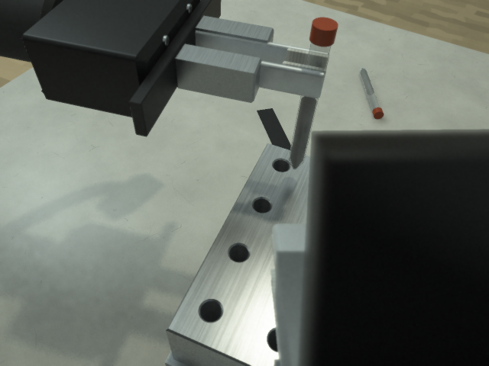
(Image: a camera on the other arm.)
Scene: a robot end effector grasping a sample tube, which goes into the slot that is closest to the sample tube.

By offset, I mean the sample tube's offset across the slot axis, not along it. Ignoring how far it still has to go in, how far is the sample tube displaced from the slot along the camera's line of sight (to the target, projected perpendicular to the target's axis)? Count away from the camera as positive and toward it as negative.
-9.6 mm

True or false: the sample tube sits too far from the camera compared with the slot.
False

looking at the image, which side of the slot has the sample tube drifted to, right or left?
right

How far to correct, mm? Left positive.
9.0 mm

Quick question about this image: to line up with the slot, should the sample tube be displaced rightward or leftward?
It should be displaced leftward.
